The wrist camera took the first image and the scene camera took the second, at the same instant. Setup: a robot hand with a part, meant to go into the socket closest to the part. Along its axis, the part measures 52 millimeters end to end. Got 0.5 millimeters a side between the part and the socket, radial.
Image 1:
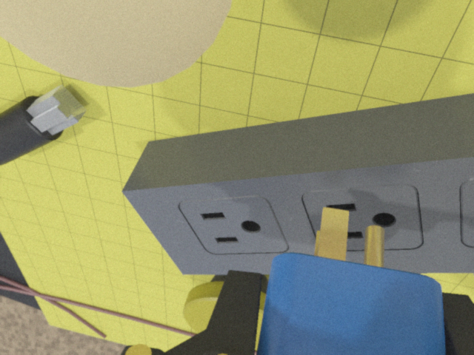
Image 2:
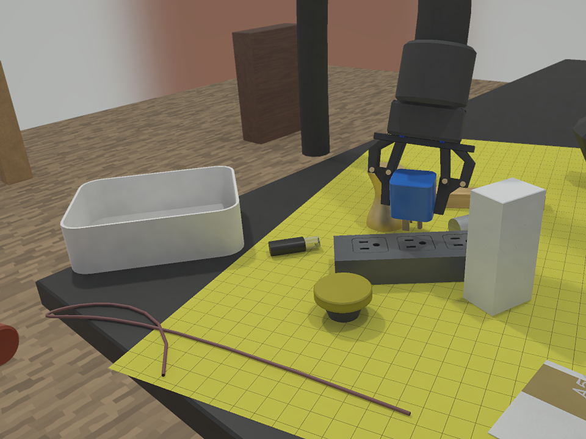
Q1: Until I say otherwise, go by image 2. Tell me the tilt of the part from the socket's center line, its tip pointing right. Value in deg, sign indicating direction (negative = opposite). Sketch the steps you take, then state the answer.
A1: Tip at (413, 227)
50 mm back along its center line: (413, 179)
If it were straight, that would be at (414, 175)
The difference has a component of 1.4 px left
At about 1.18 px/mm, that's 1.4 / 1.18 = 1.2 mm
Its back end leans asin(1.2 / 50) = 1° that way, so its tip points right
Final answer: 1

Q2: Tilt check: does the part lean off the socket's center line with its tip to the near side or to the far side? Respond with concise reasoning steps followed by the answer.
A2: If it were straight, the part would be seen about 64° from end-on
It's seen about 54° from end-on
Its back end leans 64 - 54 = 10° to the near side, so its tip points to the far side
Final answer: Far side

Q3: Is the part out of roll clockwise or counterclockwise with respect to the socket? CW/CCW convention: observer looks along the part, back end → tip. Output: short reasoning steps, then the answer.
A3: Across its tip, its midline runs from (404, 226) to (422, 228)
Matched to the socket, that would run from (404, 228) to (422, 226)
So it's rolled about 20° clockwise
Final answer: Clockwise

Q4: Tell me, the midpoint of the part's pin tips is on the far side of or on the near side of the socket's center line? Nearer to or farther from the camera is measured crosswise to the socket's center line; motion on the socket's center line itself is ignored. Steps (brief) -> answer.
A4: Image 2: tip at (413, 227), socket at (415, 243)
Image 1: tip at (351, 224), socket at (363, 221)
Let g be the gap along the axis, d the offset away from image 2's camera, and s the offset to the right in image 2
s ≈ -2.8 mm
In image 2 it looks 14.4 mm out along the axis: 0.89 g + 0.46 d = 14.4
In image 1 it looks 1.1 mm out along the axis: 0.77 g - 0.64 d = 1.1
Solving: g = 10.5 mm, d = 10.9 mm
Final answer: Far side
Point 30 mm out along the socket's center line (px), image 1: (360, 315)
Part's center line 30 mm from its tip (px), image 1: (344, 342)
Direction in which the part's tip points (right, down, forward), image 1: [0.20, -0.81, 0.55]
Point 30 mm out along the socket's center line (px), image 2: (416, 212)
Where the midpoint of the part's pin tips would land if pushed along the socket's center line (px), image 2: (412, 237)
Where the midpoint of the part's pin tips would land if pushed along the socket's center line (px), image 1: (353, 195)

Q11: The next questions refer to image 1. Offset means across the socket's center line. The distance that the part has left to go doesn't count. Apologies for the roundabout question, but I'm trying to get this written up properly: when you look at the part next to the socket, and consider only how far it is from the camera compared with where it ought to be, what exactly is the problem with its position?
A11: It's too close to the camera

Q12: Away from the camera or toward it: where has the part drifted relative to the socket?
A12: Toward it

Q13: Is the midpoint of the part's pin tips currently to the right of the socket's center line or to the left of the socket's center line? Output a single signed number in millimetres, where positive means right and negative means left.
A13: -2.9

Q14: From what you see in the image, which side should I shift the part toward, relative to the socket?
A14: The right
